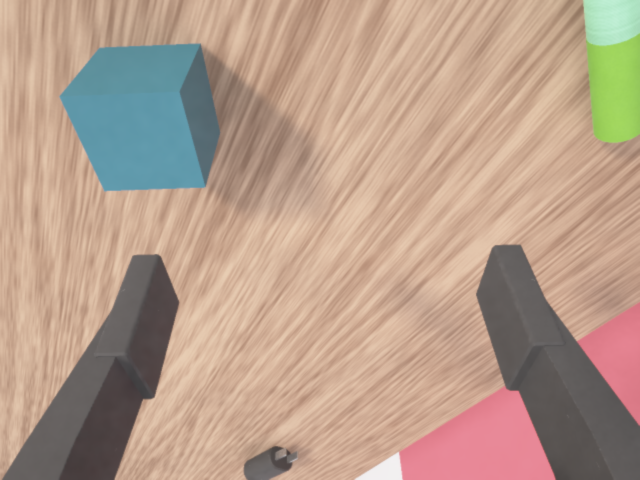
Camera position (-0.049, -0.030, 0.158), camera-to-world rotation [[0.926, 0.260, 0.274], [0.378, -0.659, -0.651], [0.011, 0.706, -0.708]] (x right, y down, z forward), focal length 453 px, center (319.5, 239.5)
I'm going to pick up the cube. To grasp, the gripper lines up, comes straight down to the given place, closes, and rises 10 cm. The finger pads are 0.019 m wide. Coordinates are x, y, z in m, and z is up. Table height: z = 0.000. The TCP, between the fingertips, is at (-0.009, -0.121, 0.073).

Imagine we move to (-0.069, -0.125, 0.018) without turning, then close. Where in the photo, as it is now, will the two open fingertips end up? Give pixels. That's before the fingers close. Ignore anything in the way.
(26, 125) and (287, 117)

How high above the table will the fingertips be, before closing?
0.018 m

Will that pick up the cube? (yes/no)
yes

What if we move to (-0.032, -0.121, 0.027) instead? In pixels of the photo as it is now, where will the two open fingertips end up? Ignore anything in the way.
(134, 163) and (394, 155)

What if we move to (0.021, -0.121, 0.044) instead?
(276, 237) and (532, 230)

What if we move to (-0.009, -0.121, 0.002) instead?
(210, 143) and (435, 136)

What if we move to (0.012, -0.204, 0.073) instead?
(189, 410) and (403, 405)

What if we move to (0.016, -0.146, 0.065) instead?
(237, 321) and (492, 314)

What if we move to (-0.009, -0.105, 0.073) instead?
(180, 243) and (519, 234)

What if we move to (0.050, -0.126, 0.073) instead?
(349, 331) and (620, 324)

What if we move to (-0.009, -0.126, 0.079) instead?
(163, 306) and (476, 298)
